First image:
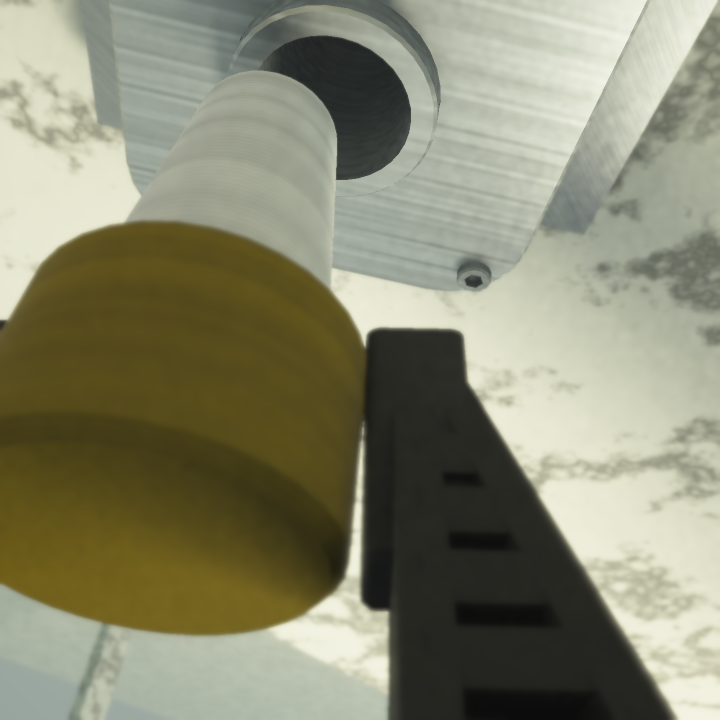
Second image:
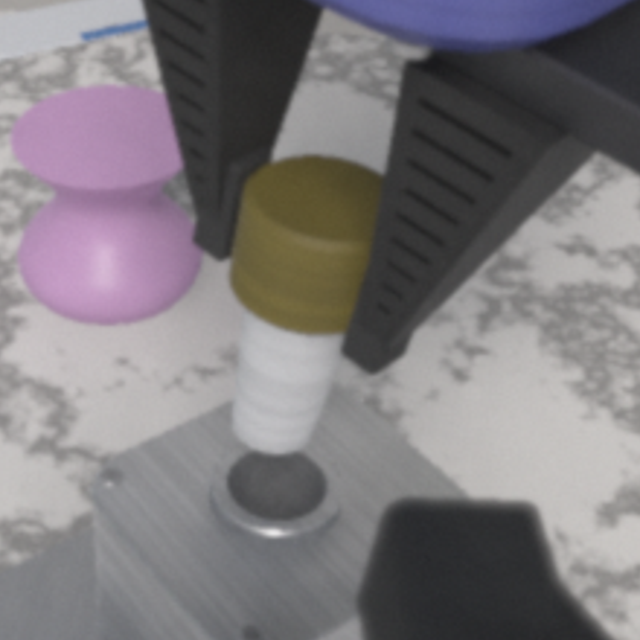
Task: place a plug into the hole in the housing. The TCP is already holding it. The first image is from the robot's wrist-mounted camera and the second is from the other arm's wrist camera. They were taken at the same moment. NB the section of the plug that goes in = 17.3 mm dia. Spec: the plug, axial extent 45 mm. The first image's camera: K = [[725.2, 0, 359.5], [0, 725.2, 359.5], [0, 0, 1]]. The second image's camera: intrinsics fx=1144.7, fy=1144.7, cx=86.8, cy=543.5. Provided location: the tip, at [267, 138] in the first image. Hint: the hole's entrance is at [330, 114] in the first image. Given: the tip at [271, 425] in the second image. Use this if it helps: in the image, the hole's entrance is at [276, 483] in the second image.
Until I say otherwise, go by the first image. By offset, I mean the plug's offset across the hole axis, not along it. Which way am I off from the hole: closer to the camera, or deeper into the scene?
Closer to the camera.
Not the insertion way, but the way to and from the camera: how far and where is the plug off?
1 mm too close to the camera
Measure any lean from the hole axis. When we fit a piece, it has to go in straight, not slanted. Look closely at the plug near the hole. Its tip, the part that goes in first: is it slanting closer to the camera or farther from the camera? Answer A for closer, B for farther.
B
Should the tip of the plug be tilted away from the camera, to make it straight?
No
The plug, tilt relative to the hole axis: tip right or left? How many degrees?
2° left
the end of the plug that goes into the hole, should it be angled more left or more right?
right
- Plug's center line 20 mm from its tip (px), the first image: [226, 269]
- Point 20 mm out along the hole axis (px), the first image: [295, 238]
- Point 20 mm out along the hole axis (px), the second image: [287, 399]
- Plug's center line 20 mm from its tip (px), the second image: [294, 334]
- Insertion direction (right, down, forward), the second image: [0.04, 0.64, 0.77]
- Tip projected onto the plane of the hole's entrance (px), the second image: [267, 461]
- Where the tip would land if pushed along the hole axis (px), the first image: [285, 88]
